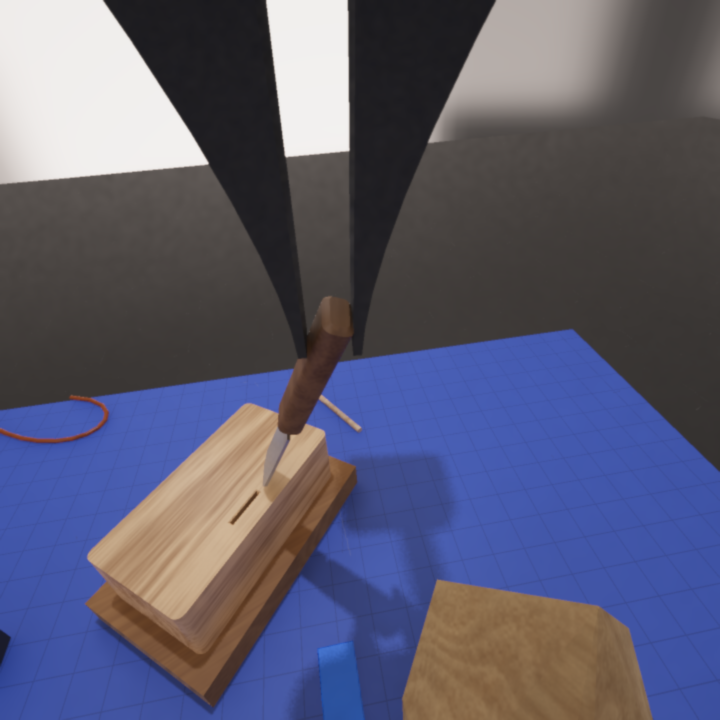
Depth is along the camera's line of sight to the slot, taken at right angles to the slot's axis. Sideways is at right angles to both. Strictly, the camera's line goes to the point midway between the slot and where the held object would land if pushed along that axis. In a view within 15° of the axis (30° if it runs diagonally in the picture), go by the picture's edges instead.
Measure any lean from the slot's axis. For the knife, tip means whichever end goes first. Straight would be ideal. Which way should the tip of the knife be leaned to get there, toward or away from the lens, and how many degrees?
Toward the lens, 22°
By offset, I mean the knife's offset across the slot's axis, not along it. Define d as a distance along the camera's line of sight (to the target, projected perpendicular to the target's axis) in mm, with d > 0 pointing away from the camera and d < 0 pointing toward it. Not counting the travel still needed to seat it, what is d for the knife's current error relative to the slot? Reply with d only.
10.5
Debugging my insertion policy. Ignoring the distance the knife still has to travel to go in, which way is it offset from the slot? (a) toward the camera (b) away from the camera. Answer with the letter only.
b
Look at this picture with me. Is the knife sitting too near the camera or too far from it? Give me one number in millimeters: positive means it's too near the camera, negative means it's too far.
-10.5 mm
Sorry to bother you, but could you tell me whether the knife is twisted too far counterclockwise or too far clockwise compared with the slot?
Counterclockwise
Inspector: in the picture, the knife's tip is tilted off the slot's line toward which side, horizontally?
Left
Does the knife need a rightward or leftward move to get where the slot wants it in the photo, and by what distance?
Leftward, 13.2 mm
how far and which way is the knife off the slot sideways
13.2 mm right
